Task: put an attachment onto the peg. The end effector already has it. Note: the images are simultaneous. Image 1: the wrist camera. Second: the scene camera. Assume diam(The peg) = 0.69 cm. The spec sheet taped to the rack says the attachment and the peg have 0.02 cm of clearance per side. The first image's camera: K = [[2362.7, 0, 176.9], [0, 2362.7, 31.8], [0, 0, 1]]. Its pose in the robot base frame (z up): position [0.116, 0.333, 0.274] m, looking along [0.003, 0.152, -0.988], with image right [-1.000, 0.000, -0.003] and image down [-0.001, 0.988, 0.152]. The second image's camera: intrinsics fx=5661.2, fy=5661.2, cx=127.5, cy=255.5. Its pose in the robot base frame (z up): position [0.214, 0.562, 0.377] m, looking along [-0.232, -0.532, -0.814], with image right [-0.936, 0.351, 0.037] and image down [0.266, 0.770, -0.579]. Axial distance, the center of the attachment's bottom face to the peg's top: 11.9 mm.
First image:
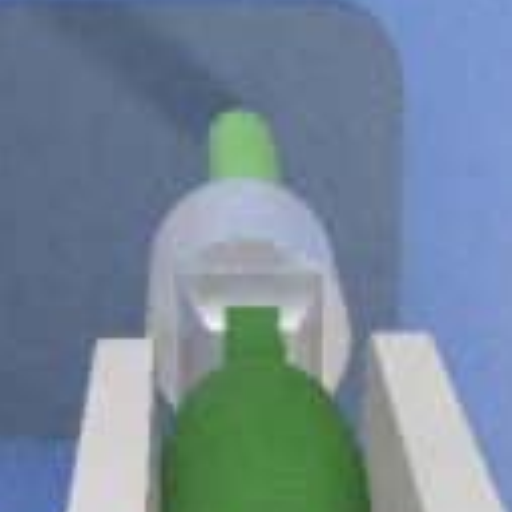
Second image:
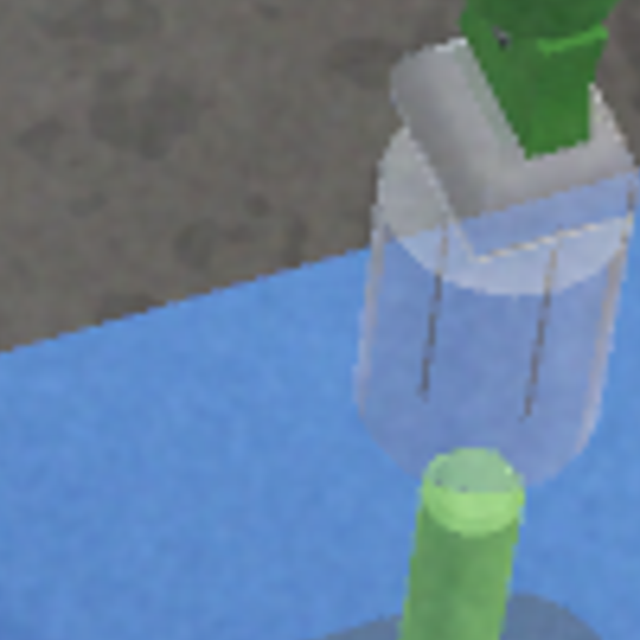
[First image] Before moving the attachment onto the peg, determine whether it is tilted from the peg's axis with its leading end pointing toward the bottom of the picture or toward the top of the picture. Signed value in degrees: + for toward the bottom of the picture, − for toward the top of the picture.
0
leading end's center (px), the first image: (240, 267)
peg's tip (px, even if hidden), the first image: (250, 229)
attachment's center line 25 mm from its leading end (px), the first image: (248, 348)
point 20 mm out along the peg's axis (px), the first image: (256, 286)
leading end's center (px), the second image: (476, 393)
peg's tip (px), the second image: (473, 484)
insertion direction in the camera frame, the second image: [-0.04, 0.58, 0.81]
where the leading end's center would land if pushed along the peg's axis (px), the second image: (460, 494)
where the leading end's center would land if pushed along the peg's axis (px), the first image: (237, 234)
